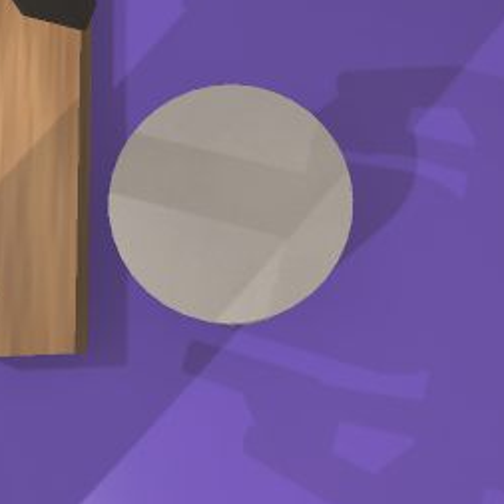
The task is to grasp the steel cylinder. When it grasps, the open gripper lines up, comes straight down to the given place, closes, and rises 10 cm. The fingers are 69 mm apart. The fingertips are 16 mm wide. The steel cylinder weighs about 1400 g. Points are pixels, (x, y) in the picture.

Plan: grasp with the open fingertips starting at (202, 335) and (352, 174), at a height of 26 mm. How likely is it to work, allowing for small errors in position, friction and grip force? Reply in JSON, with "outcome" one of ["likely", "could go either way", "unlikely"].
{"outcome": "could go either way"}
